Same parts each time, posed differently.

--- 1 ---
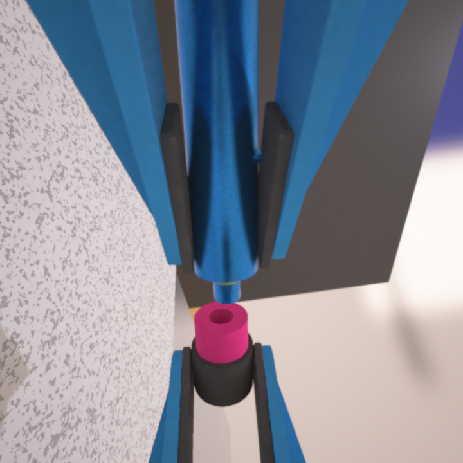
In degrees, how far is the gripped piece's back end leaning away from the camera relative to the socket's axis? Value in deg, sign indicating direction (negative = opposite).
0
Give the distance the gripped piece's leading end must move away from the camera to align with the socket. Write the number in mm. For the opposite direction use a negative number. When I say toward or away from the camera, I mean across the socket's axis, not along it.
4.9
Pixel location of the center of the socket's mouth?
[221, 316]
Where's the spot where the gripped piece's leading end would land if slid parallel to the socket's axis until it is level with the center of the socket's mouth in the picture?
[228, 326]

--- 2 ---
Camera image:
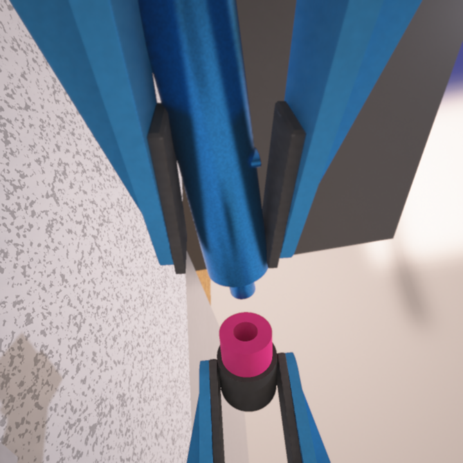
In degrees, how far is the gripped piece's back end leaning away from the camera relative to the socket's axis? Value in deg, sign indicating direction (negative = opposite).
-3
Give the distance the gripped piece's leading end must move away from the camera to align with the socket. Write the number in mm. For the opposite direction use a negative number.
-1.2
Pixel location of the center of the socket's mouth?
[245, 331]
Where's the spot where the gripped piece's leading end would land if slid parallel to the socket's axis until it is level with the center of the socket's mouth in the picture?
[245, 328]
